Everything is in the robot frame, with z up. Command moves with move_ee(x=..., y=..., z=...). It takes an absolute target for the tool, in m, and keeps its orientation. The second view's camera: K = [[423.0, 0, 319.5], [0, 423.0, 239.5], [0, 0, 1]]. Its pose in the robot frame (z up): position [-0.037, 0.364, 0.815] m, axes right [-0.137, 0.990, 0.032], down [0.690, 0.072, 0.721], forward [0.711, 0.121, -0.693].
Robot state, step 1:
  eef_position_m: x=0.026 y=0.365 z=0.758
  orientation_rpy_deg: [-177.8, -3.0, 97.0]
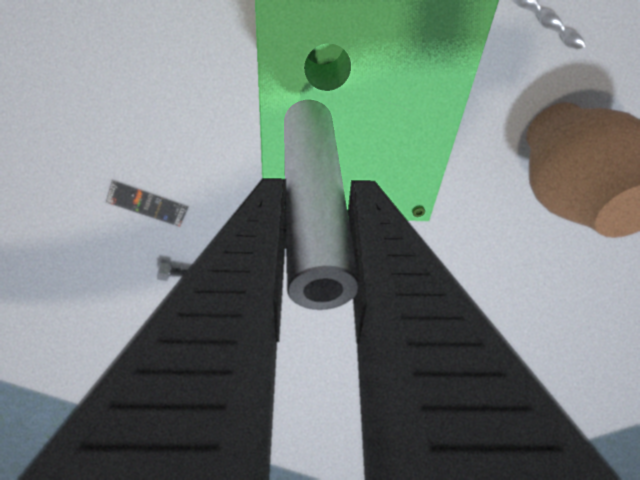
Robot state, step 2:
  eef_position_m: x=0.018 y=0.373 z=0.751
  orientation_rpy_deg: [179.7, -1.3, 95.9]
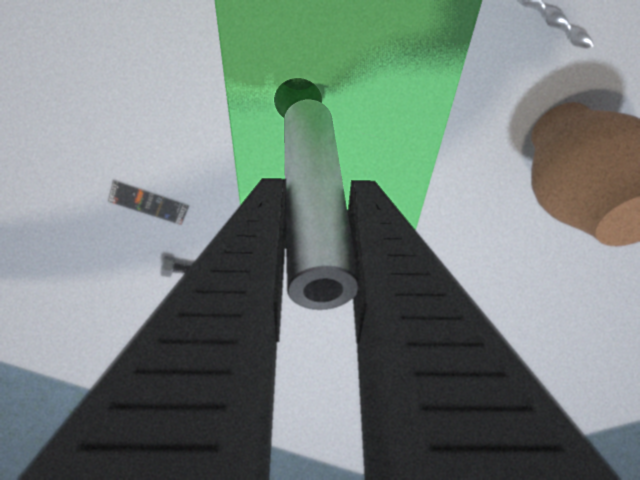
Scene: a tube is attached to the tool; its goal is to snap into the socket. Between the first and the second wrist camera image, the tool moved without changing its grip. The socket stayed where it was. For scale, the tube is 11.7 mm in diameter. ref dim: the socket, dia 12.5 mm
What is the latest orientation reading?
[179.7, -1.3, 95.9]
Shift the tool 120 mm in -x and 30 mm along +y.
move_ee(x=-0.102, y=0.403, z=0.751)
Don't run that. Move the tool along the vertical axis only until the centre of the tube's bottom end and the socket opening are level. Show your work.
Now at x=0.018 y=0.373 z=0.751
Move by x=0.000 y=0.000 z=-0.011
x: 0.018 + 0.000 = 0.018
y: 0.373 + 0.000 = 0.373
z: 0.751 - 0.011 = 0.740
Answer: move_ee(x=0.018, y=0.373, z=0.740)
